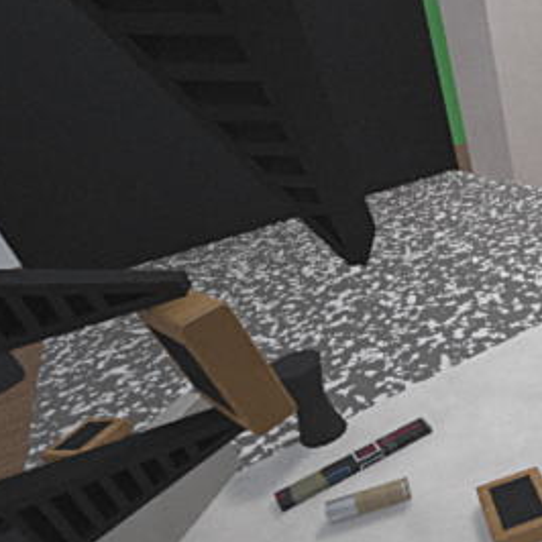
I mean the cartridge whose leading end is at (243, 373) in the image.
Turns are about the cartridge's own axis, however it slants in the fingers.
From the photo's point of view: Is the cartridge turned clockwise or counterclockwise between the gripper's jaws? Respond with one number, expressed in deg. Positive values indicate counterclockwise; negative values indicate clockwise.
6

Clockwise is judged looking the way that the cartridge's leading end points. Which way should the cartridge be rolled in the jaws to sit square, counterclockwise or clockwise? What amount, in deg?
6° counterclockwise

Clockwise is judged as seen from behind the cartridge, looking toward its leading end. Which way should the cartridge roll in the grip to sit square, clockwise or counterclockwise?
counterclockwise

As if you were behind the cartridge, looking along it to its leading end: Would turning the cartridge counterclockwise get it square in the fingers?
yes
